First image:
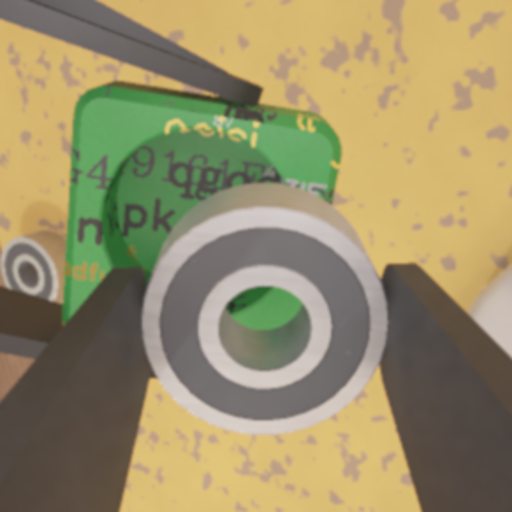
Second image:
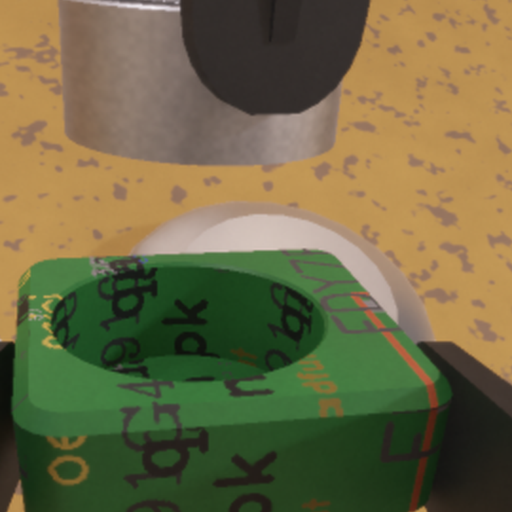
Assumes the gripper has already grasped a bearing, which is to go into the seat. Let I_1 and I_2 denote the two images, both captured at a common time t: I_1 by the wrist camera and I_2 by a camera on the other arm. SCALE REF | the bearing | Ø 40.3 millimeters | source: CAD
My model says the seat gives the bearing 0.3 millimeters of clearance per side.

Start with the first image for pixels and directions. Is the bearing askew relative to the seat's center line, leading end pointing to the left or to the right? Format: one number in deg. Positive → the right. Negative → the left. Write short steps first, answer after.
Leading end at (263, 291)
10 mm back along its center line: (264, 311)
If it were straight, that would be at (263, 311)
The difference has a component of 0.6 px to the right
At about 5.81 px/mm, that's 0.6 / 5.81 = 0.1 mm
Its tail end leans asin(0.1 / 10) = 1° that way, so its leading end points to the left
=> -1
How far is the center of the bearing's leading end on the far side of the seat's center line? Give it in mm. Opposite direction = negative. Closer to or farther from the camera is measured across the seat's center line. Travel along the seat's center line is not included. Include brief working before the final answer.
The first image: leading end at (263, 291), seat at (198, 229)
The second image: leading end at (200, 132), seat at (188, 312)
Let g be the gap along the axis, d the offset away from the first image's camera, and s the offset to the right in the first image
s ≈ 14.1 mm
In the first image it looks 7.4 mm out along the axis: 0.26 g + 0.95 d - 0.17 s = 7.4
In the second image it looks 26.9 mm out along the axis: 0.91 g + 0.08 d + 0.41 s = 26.9
Solving: g = 22.9 mm, d = 4.1 mm
=> +4.1
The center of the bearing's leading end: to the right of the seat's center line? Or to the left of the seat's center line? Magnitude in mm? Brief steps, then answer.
Leading end at (263, 291), seat at (198, 229)
Gap along the axis ≈ 22.8 mm
Pushed straight in, it lands at (262, 256)
Its miss has a component of 66.6 px to the right
Scale that way ≈ 4.72 px/mm
Offset = 66.6 / 4.72 = 14.1 mm
=> 14.1 mm right
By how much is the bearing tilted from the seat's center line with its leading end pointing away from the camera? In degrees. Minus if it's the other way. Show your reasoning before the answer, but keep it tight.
If it were straight, the bearing would be seen about 19° from end-on
It's seen about 20° from end-on
Its tail end leans 20 - 19 = 1° further from the camera, so its leading end points nearer to the camera
=> -1
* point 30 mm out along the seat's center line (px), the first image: (185, 272)
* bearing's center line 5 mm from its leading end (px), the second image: (201, 97)
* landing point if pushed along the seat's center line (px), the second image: (197, 276)
